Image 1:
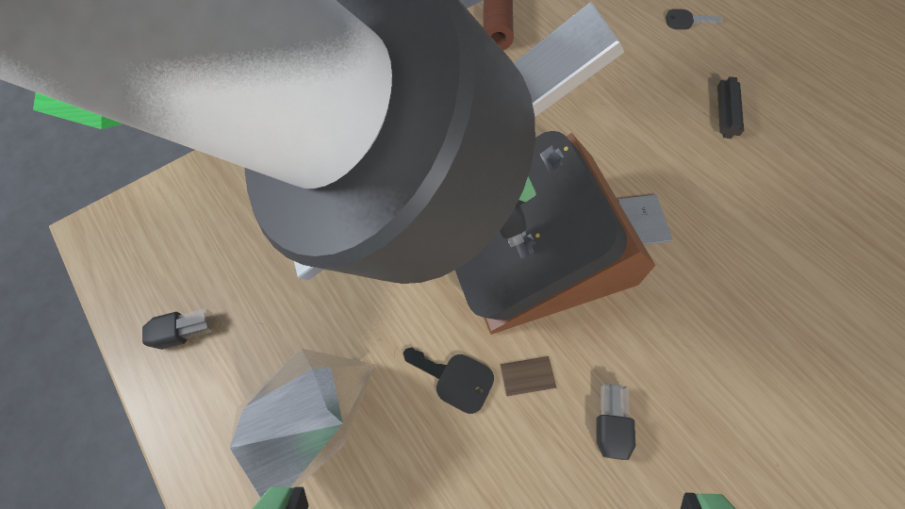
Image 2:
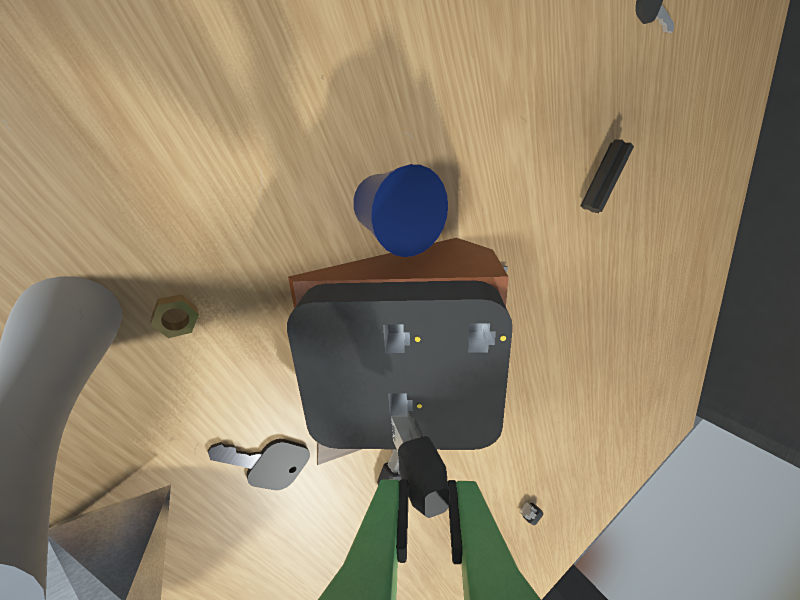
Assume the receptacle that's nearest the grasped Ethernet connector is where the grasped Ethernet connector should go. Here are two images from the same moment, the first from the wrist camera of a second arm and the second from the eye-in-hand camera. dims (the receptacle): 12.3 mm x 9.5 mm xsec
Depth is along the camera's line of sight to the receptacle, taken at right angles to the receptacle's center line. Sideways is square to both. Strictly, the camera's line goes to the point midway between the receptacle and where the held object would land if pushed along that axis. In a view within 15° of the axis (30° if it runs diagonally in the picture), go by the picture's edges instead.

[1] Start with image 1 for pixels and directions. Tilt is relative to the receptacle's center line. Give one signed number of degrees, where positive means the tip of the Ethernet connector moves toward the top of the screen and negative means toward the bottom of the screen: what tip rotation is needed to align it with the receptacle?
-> 18

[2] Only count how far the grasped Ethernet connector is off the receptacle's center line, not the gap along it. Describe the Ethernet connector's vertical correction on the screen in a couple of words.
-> Move it down

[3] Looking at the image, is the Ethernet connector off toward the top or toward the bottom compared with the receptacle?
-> It's off toward the top of the image.

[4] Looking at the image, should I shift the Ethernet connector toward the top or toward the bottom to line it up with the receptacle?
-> Shift it toward the bottom of the image.

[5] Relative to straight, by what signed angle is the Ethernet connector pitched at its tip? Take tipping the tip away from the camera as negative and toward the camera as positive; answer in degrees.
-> -12°
